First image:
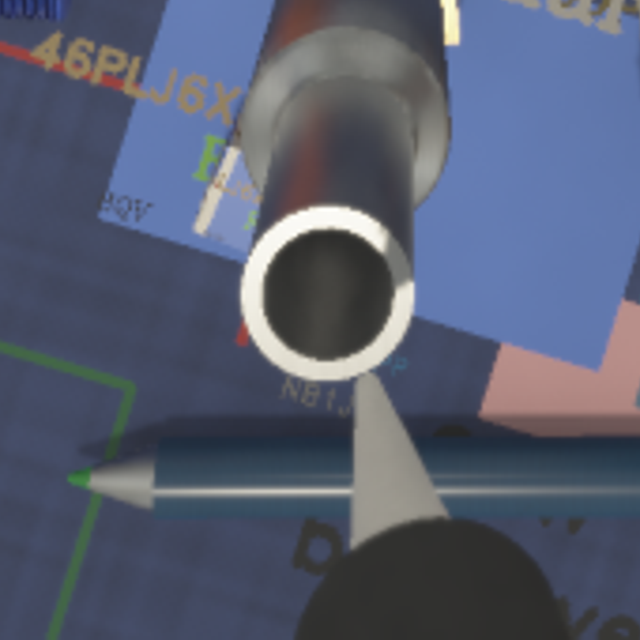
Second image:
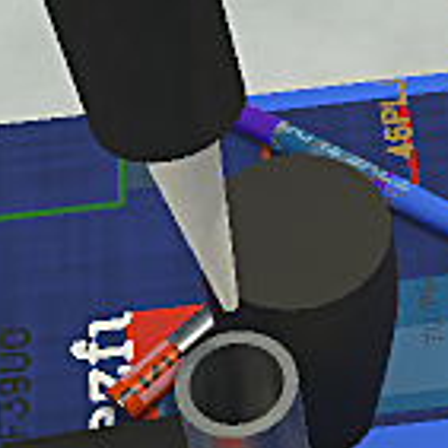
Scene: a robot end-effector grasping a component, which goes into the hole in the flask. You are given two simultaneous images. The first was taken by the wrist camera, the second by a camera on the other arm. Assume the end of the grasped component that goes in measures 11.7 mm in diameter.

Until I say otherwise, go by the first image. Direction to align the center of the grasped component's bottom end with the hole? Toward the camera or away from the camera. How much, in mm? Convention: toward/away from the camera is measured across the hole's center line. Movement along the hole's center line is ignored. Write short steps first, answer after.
The first image: tip at [368, 385], hole at [327, 293]
The second image: tip at [230, 304], hole at [236, 383]
Let g be the gap along the axis, d the offset away from the first image's camera, and s the offset to the right in the first image
s ≈ 4.9 mm
In the first image it looks 7.6 mm out along the axis: 0.45 g + 0.89 d - 0.03 s = 7.6
In the second image it looks 1.5 mm across the axis (right is positive): 0.99 d - 0.11 s = 1.5
Solving: g = 13.1 mm, d = 2.1 mm
=> Toward, 2.1 mm
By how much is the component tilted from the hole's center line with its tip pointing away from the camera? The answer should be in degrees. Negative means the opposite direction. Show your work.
If it were straight, the component would be seen about 29° from end-on
It's seen about 27° from end-on
Its back end leans 29 - 27 = 2° toward the camera, so its tip points away from the camera
=> 2
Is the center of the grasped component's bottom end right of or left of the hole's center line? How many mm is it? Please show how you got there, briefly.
Tip at [368, 385], hole at [327, 293]
Gap along the axis ≈ 13.0 mm
Pushed straight in, it lands at [371, 316]
Its miss has a component of 45.5 px right
Scale that way ≈ 9.34 px/mm
Offset = 45.5 / 9.34 = 4.9 mm
=> Right, 4.9 mm
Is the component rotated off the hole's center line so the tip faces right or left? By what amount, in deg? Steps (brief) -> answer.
Tip at [368, 385]
30 mm back along its center line: [410, 579]
If it were straight, that would be at [356, 599]
The difference has a component of 51.5 px right
At about 12.69 px/mm, that's 51.5 / 12.69 = 4.1 mm
Its back end leans asin(4.1 / 30) = 8° that way, so its tip points left
=> Left, 8°
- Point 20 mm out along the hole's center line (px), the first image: [315, 400]
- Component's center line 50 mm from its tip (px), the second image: [148, 43]
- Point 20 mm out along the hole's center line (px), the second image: [220, 308]
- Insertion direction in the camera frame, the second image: [0.06, 0.60, 0.80]
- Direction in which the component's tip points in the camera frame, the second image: [0.16, 0.67, 0.72]
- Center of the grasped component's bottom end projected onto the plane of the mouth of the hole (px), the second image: [240, 353]
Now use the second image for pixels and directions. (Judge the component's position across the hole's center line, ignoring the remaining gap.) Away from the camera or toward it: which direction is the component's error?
Away from the camera.
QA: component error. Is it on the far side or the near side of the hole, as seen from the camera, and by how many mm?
Far side, 5.1 mm
